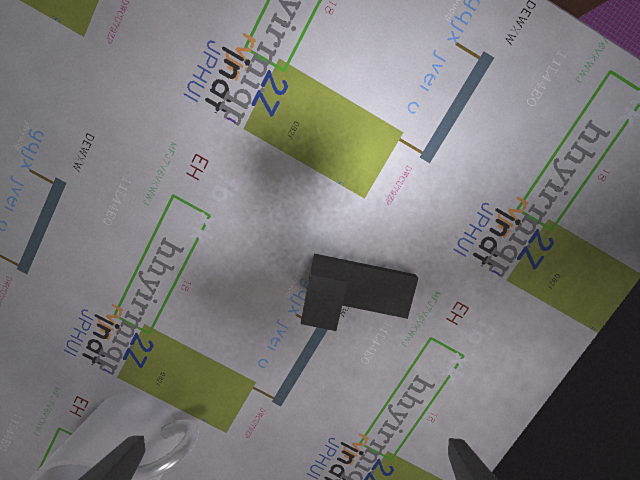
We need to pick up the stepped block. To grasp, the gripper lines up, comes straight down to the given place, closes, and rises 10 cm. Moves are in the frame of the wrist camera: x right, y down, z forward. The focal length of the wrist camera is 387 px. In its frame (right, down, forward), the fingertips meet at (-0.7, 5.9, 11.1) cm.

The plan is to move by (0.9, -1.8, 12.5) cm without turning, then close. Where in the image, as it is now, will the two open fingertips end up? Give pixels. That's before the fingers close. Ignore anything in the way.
(252, 307) and (394, 307)

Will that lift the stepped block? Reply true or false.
false
